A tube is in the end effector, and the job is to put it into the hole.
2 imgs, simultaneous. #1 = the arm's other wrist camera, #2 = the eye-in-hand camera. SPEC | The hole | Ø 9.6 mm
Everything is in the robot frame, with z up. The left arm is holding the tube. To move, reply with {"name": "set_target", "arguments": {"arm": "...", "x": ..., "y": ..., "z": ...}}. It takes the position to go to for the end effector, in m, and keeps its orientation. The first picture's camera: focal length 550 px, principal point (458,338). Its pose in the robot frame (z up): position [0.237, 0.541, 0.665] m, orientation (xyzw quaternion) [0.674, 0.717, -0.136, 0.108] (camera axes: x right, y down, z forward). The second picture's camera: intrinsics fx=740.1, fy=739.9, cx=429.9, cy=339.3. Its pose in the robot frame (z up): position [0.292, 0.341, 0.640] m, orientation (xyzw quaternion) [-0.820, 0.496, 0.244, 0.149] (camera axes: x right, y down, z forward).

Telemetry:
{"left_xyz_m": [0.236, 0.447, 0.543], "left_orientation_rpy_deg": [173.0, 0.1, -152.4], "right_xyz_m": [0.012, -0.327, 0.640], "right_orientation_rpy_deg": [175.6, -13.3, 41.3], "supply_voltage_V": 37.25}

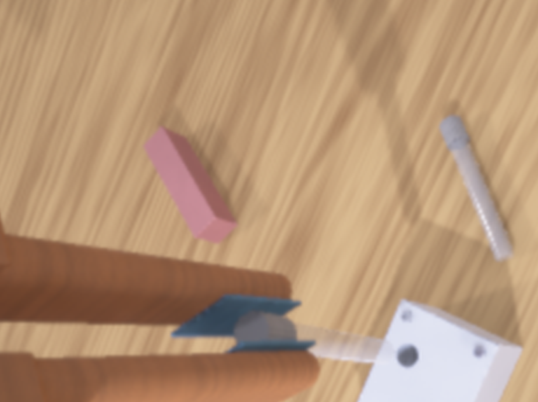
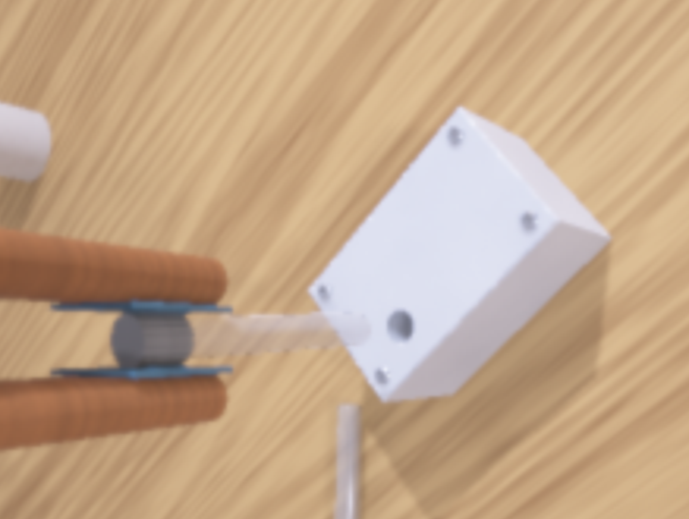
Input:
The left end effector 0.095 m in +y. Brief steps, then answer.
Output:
Now at [0.236, 0.447, 0.543]
Move by [0.000, 0.095, 0.000]
x: 0.236 + 0.000 = 0.236
y: 0.447 + 0.095 = 0.542
z: 0.543 + 0.000 = 0.543
Final answer: {"name": "set_target", "arguments": {"arm": "left", "x": 0.236, "y": 0.542, "z": 0.543}}
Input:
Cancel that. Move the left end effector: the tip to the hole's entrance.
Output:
{"name": "set_target", "arguments": {"arm": "left", "x": 0.237, "y": 0.447, "z": 0.525}}
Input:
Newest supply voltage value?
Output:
37.25 V
